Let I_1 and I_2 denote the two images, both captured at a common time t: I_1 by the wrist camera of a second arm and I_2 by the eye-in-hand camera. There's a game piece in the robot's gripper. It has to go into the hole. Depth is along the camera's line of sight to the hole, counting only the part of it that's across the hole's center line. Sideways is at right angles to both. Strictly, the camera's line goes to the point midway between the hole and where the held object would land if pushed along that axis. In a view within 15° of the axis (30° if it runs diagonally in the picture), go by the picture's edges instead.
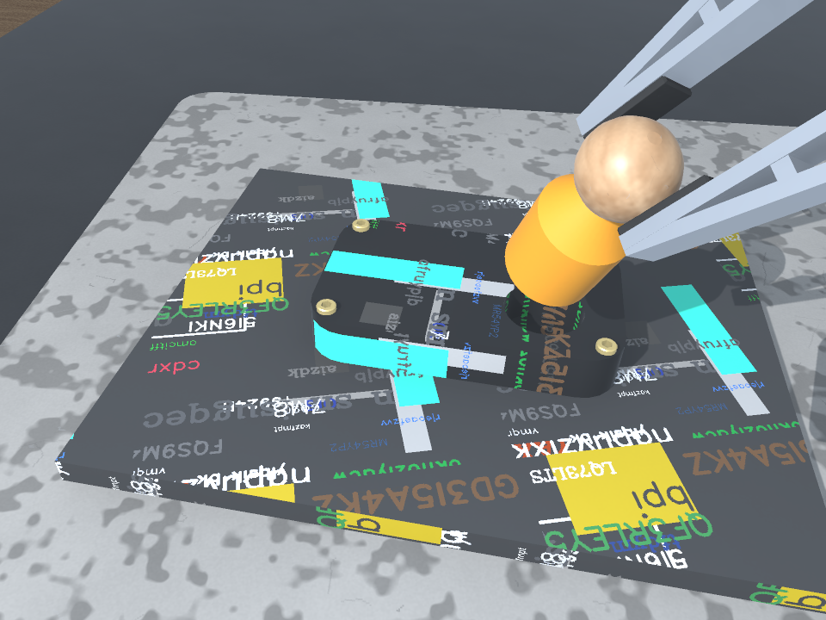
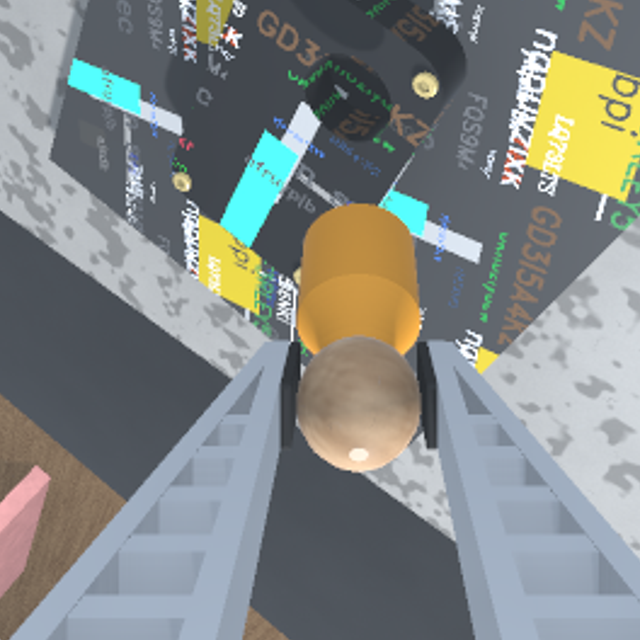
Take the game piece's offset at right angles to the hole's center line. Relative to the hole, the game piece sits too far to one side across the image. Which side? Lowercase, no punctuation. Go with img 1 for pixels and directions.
left

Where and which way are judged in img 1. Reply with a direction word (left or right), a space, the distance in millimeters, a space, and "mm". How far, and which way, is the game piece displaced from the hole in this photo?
left 0.9 mm

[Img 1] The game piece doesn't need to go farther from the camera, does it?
Yes, it does.

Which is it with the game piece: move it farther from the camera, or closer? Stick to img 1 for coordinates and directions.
Move it farther from the camera, 22.2 mm.

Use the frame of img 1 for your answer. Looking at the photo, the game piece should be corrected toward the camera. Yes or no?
No

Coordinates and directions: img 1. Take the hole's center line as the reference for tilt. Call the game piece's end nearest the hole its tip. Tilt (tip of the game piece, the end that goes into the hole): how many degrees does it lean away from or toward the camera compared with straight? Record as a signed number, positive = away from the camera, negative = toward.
23.0°

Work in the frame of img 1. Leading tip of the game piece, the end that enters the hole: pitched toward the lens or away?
Away

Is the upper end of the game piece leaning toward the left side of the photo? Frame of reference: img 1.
No

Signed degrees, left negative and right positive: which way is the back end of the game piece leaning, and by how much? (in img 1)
+16.5°

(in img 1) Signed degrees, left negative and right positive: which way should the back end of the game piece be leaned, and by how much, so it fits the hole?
-16.5°
